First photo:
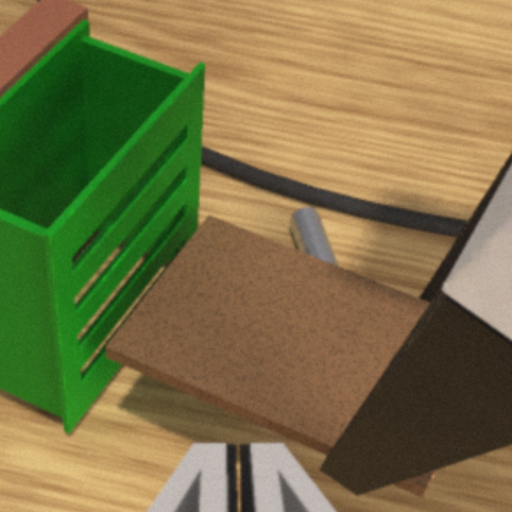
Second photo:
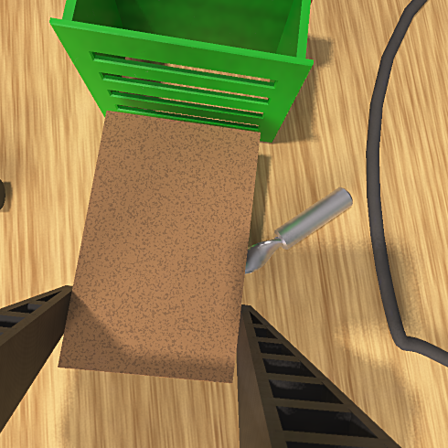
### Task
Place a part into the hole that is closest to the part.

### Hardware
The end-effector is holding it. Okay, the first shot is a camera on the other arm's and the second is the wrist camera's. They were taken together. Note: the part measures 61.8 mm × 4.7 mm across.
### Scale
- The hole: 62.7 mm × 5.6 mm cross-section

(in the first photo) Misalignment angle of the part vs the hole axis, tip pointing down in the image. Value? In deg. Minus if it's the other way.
0
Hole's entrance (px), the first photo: (135, 272)
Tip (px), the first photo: (159, 282)
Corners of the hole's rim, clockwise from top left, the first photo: (186, 203), (185, 216), (80, 348), (79, 335)
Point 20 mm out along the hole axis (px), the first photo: (194, 297)
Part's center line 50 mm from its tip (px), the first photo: (312, 347)
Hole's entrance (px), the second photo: (187, 104)
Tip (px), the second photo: (184, 123)
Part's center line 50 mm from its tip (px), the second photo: (166, 246)
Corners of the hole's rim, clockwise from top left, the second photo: (108, 90), (263, 113), (262, 118), (111, 95)
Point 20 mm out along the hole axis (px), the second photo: (180, 151)
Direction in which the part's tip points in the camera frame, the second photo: [0.11, -0.97, 0.21]
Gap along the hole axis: 8.2 mm
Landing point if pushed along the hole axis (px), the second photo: (187, 104)
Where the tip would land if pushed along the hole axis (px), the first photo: (135, 272)
